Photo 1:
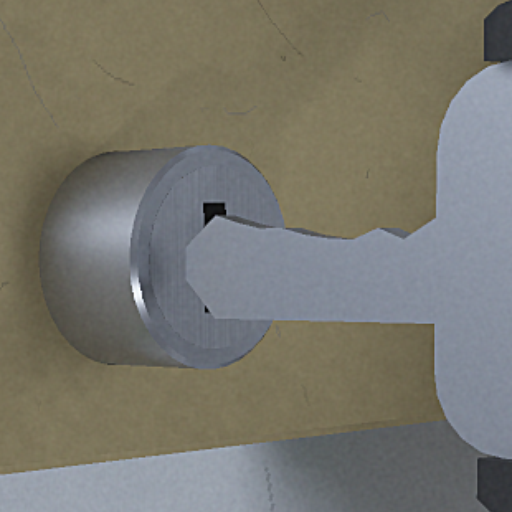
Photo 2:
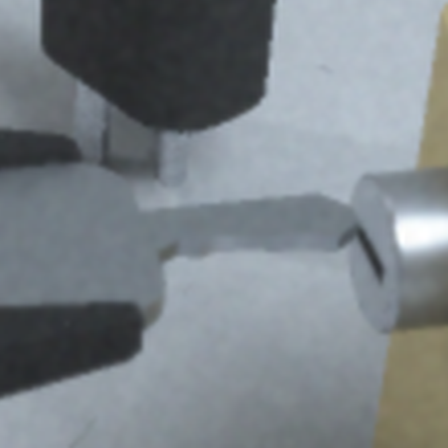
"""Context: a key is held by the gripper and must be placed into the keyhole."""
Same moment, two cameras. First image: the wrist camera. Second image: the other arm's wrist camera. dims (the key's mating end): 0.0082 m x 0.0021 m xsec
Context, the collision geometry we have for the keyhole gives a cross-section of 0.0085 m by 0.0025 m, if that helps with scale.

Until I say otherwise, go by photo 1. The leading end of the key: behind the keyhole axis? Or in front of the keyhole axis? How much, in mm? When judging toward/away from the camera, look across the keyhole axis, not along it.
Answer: In front, 4 mm
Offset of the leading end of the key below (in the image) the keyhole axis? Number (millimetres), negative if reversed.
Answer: 0
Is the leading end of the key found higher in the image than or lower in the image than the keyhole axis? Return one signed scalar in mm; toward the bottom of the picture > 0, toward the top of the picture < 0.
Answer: 0
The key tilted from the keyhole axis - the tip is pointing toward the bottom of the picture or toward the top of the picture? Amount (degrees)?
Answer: 0°
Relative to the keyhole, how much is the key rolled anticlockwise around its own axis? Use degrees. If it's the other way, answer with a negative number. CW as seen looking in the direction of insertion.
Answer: -2
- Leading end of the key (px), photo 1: [196, 263]
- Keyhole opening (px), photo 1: [214, 257]
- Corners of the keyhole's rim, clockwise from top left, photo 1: [202, 202], [225, 202], [226, 311], [204, 313]
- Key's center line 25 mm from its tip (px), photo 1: [474, 261]
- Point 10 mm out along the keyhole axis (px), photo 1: [314, 256]
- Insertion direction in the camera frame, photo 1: [-0.58, -0.05, 0.81]
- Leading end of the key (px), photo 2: [355, 221]
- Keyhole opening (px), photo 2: [371, 253]
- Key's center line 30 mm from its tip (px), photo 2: [83, 248]
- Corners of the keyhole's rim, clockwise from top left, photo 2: [360, 221], [385, 268], [382, 286], [358, 239]
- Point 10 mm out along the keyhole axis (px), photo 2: [283, 263]
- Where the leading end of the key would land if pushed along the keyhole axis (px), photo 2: [375, 219]
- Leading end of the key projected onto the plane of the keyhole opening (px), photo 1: [174, 263]
